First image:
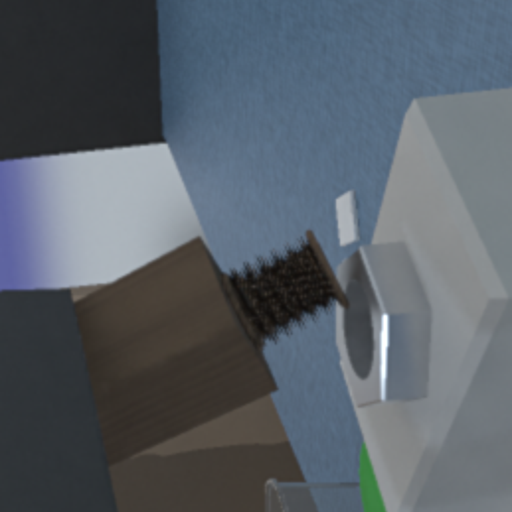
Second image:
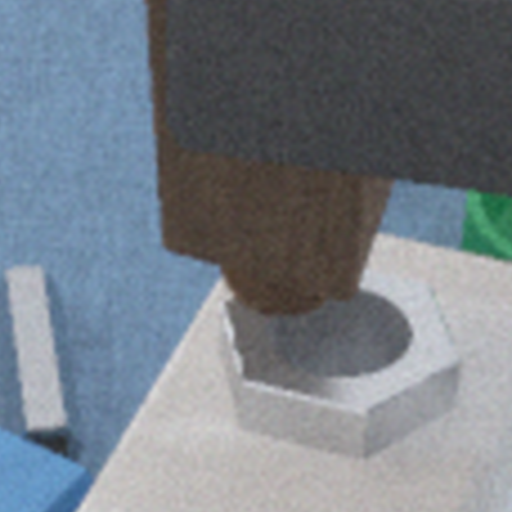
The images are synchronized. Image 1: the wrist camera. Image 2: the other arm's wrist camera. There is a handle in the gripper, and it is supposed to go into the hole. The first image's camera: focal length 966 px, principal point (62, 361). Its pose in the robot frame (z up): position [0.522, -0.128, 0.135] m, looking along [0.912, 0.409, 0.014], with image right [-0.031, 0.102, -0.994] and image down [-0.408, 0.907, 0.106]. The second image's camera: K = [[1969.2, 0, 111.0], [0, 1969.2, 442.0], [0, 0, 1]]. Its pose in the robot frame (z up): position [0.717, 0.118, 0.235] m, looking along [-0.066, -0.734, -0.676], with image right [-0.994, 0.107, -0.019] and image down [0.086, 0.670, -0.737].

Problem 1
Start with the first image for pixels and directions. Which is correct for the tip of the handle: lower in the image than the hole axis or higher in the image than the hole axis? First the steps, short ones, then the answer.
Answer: Tip at (330, 267), hole at (357, 329)
Gap along the axis ≈ 3.2 mm
Pushed straight in, it lands at (349, 265)
Its miss has a component of 64.5 px up in the image
Scale that way ≈ 5.8 px/mm
Offset = 64.5 / 5.8 = 11.1 mm
Final answer: Higher

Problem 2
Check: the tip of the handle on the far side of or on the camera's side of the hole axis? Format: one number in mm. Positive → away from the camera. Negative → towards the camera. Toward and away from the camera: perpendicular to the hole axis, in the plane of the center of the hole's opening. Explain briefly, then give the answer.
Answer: The first image: tip at (330, 267), hole at (357, 329)
The second image: tip at (282, 262), hole at (338, 330)
Let g be the gap along the axis, d the offset away from the first image's camera, and s the offset downward in the first image
s ≈ -11.1 mm
In the first image it looks 3.3 mm out along the axis: 0.96 g + 0.28 d + 0.01 s = 3.3
In the second image it looks -7.4 mm across the axis (right is positive): -0.81 d + 0.59 s = -7.4
Solving: g = 3.2 mm, d = 1.1 mm
Final answer: 1.1

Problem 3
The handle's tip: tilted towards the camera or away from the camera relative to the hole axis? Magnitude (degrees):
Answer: 15 deg towards

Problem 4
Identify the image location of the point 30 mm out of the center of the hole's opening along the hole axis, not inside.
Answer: (183, 348)

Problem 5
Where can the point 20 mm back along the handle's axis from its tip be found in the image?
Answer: (225, 319)

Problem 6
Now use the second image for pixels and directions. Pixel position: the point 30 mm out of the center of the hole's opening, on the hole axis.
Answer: (355, 116)

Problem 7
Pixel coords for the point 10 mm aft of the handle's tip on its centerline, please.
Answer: (284, 222)

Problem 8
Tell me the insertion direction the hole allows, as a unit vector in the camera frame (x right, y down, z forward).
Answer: [0.02, 0.74, 0.68]

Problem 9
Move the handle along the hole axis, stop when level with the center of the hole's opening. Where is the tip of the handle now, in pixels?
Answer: (281, 283)

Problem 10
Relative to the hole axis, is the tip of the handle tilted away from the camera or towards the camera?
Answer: Away

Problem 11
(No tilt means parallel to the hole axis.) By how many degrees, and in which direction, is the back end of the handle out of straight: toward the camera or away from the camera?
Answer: 25°, toward the camera

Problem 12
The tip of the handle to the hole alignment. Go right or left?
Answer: Right

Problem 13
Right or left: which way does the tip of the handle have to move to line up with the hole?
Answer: Right
